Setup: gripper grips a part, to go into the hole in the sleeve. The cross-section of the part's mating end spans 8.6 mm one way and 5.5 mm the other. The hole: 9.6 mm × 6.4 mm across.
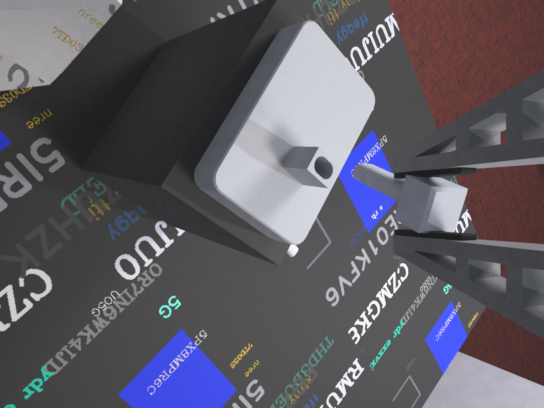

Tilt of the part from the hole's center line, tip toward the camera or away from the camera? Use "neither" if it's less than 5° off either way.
Away
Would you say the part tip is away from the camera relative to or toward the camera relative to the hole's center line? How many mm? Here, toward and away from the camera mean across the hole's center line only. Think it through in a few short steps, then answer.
Tip at (363, 171), hole at (323, 167)
Gap along the axis ≈ 20.7 mm
Pushed straight in, it lands at (319, 168)
Its miss has a component of 4.3 px toward the camera
Scale that way ≈ 2.11 px/mm
Offset = 4.3 / 2.11 = 2.0 mm
So: Toward, 2.0 mm
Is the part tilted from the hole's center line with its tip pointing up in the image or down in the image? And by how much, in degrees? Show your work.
Tip at (363, 171)
30 mm back along its center line: (429, 203)
If it were straight, that would be at (449, 178)
The difference has a component of 26.8 px down in the image
At about 3.86 px/mm, that's 26.8 / 3.86 = 6.9 mm
Its rear end leans asin(6.9 / 30) = 13° that way, so its tip points up in the image
So: Up, 13°
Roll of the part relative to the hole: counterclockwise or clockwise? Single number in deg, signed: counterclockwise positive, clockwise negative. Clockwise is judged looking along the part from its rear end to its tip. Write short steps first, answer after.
Across its tip, its midline runs from (362, 178) to (365, 164)
Matched to the hole, that would run from (359, 177) to (368, 166)
So it's rolled about 31° counterclockwise
So: 31
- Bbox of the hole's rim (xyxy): [314, 156, 332, 179]
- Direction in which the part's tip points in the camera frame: [-0.40, -0.34, 0.85]
